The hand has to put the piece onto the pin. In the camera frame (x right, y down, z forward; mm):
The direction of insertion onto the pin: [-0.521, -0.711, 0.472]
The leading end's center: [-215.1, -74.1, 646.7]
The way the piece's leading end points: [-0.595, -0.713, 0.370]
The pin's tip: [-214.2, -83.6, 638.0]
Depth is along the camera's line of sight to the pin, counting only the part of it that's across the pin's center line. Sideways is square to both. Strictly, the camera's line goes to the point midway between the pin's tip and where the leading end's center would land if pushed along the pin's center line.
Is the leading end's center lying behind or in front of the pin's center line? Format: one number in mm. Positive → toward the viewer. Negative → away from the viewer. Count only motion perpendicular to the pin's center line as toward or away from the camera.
-12.3
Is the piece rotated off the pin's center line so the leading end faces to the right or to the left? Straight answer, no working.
Left
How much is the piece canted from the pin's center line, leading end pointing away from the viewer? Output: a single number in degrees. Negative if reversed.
-5
